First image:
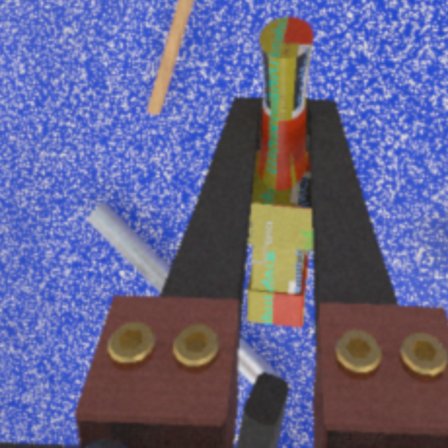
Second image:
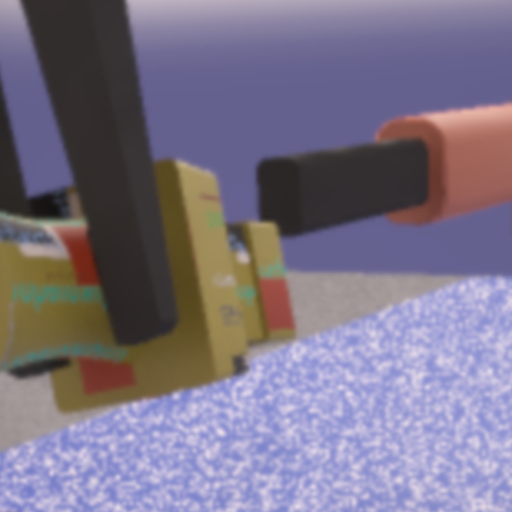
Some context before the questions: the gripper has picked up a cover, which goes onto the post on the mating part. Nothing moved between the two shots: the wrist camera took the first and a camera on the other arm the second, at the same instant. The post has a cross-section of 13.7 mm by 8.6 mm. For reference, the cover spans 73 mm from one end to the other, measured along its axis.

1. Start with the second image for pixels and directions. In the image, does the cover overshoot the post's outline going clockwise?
No.
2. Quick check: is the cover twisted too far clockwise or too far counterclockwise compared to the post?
counterclockwise
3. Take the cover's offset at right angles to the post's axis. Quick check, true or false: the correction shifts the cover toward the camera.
False
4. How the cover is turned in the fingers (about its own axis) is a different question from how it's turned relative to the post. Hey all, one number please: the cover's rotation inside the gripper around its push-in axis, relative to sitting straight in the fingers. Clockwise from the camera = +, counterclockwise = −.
5°
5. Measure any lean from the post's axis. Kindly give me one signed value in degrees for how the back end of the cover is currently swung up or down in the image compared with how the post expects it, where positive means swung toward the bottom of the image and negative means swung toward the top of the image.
-8°
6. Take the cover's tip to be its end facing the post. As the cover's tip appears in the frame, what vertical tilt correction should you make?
Tip tilted up
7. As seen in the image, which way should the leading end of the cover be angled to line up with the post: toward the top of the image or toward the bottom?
top
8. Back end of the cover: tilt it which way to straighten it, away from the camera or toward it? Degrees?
Away from the camera, 7°
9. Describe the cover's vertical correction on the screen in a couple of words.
Move it up
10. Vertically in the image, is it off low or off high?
Low
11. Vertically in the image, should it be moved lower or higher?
Higher
